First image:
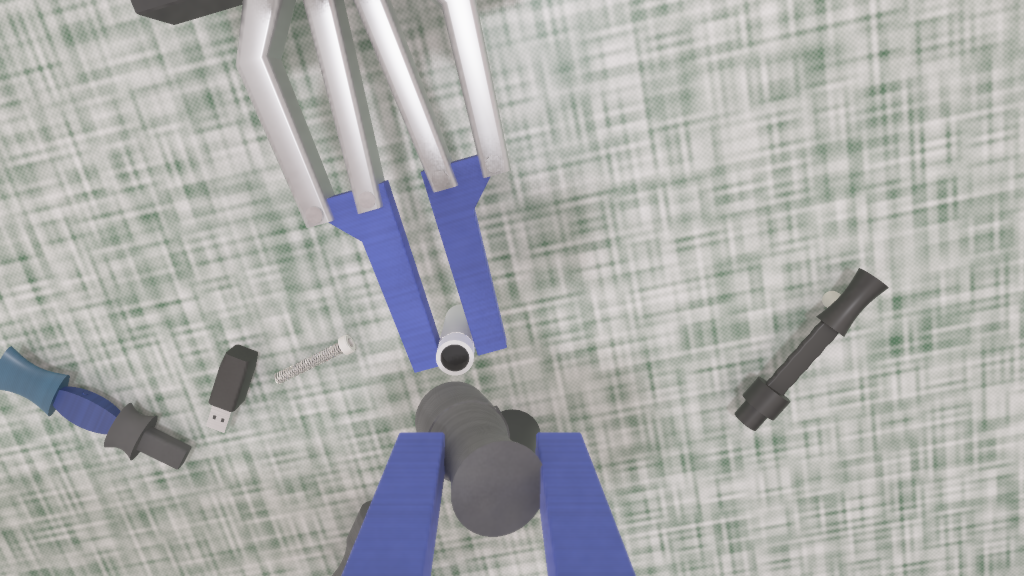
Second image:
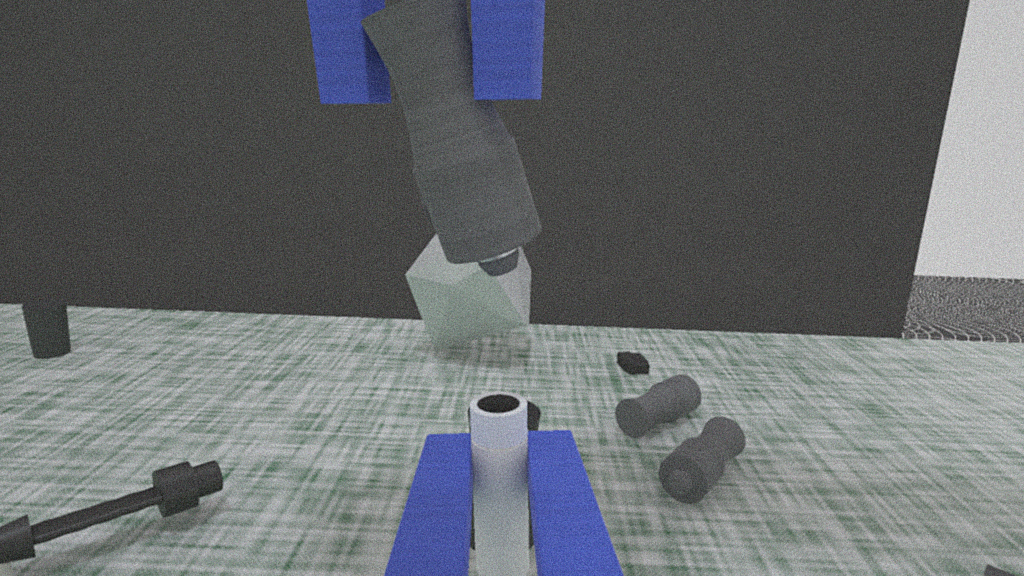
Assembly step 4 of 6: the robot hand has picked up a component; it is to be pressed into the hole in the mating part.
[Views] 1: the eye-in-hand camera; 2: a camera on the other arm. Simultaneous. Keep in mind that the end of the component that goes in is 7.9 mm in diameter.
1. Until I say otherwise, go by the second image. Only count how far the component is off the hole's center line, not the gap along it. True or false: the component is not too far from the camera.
False

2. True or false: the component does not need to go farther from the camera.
True

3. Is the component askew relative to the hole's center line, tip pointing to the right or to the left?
Right

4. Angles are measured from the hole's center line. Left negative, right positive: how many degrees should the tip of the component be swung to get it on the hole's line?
-17°

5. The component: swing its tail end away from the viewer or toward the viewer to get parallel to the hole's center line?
Away
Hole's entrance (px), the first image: [454, 357]
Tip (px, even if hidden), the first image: [448, 411]
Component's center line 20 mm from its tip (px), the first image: [466, 438]
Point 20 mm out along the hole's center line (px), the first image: [450, 386]
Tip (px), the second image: [502, 270]
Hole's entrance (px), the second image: [498, 403]
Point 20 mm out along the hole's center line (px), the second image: [495, 300]
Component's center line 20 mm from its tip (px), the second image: [467, 165]
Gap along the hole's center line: 24 mm
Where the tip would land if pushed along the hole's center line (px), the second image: [505, 393]
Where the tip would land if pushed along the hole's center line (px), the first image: [454, 373]

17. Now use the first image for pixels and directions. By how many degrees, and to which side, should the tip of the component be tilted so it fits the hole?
13° to the right
